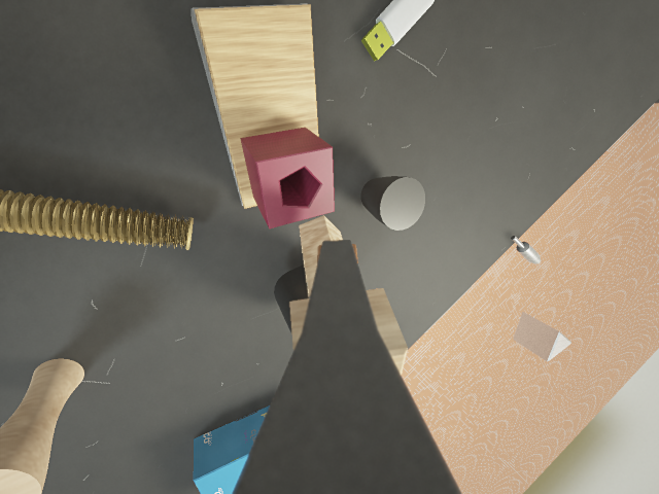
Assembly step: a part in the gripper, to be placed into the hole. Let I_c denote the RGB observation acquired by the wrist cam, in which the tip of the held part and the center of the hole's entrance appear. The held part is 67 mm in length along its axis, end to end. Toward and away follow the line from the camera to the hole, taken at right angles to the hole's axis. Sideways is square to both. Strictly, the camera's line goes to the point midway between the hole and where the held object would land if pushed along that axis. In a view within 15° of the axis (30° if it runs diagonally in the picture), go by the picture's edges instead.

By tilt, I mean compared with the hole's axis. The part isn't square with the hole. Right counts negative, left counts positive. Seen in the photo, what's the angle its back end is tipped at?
14°
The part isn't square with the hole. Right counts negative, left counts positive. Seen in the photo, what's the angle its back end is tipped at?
14°
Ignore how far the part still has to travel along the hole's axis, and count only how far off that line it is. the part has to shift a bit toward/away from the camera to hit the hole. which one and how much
toward, 15 mm
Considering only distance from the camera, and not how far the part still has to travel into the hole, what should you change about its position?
Move it closer to the camera
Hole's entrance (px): (299, 189)
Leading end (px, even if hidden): (317, 232)
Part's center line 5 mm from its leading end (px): (319, 239)
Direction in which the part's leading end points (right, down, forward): [-0.16, -0.62, 0.77]
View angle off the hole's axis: 31°
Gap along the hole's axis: 11 mm
